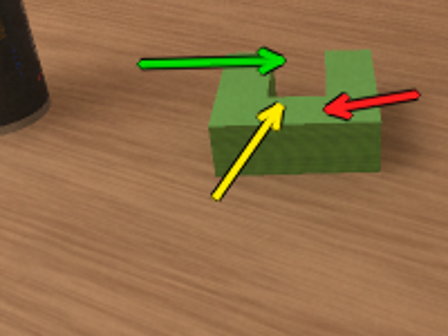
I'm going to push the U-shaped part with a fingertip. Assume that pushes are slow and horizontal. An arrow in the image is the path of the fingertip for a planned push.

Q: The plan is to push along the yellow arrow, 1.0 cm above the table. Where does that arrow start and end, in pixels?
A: From (216, 196) to (279, 107)

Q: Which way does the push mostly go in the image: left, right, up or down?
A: up

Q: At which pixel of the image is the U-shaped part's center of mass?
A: (298, 112)

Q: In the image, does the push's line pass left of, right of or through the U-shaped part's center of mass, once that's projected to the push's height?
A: Left of it

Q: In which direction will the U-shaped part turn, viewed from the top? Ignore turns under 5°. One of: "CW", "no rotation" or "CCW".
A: CW
